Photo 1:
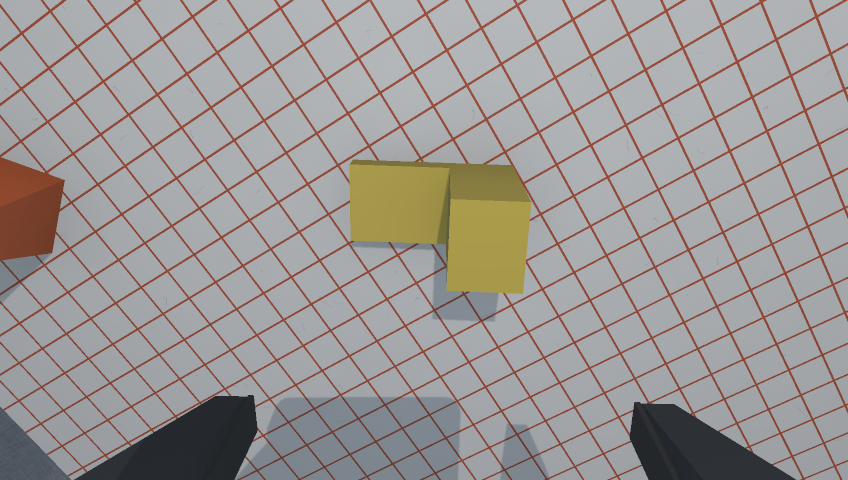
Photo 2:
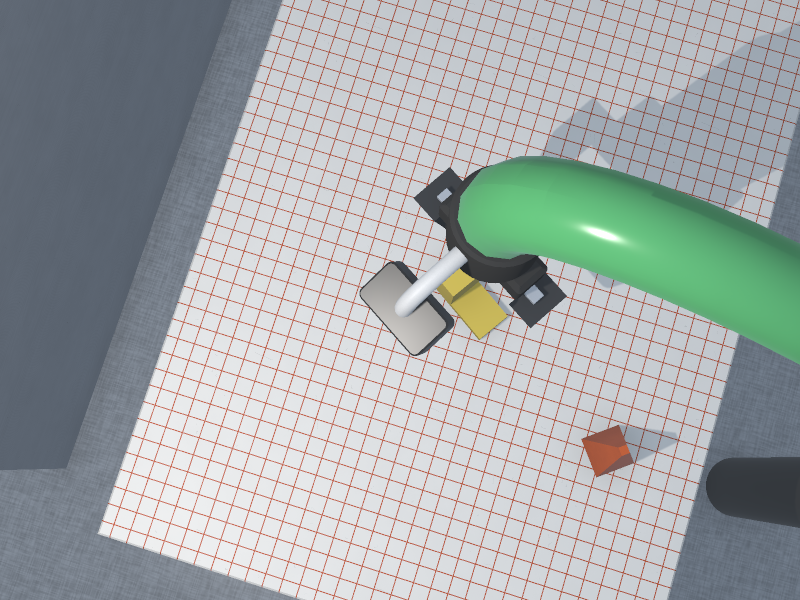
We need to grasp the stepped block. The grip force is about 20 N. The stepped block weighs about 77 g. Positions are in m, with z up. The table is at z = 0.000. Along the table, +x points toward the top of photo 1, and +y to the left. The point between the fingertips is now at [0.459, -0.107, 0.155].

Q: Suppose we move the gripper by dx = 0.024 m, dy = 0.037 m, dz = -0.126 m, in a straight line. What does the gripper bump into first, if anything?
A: The stepped block

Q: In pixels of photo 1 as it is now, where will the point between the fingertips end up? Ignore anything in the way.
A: [355, 184]

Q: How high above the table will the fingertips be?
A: 0.029 m
